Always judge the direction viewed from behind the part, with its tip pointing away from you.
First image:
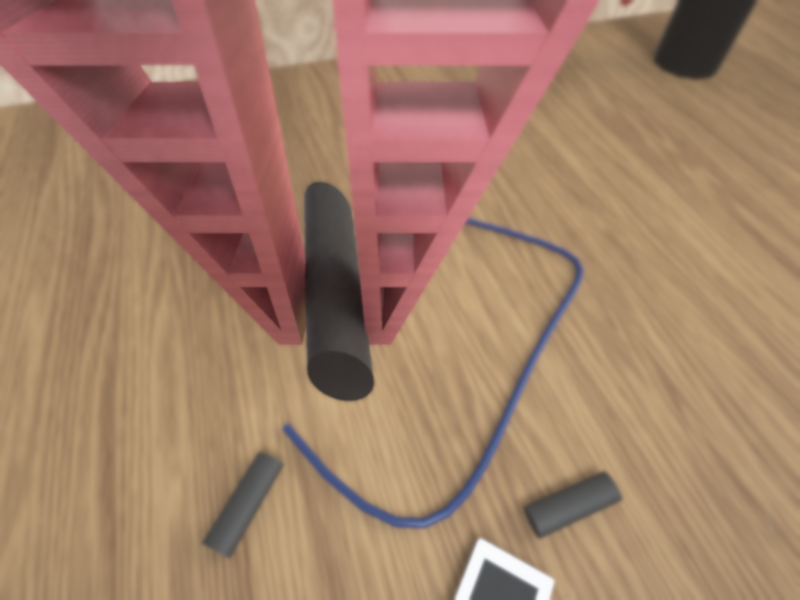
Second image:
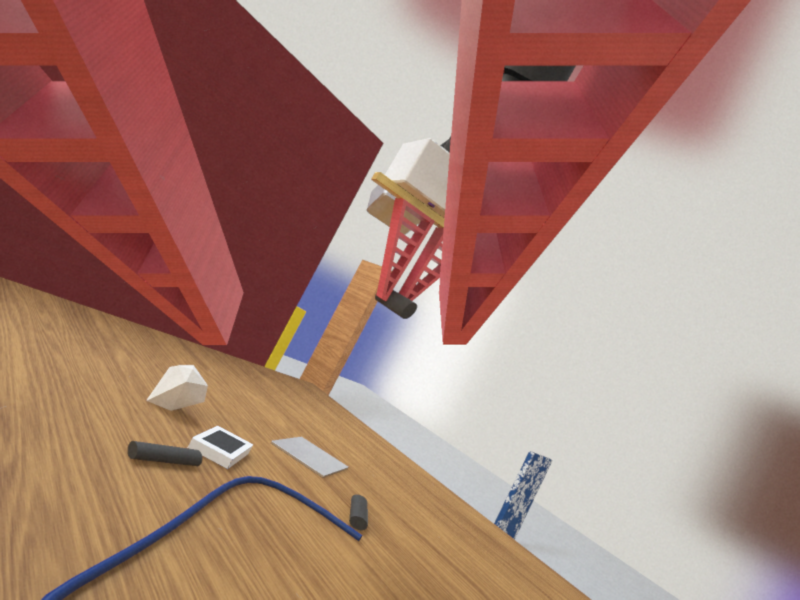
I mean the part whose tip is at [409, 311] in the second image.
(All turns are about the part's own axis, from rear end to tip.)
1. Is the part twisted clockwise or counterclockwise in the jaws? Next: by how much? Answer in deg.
Counterclockwise, 19 degrees
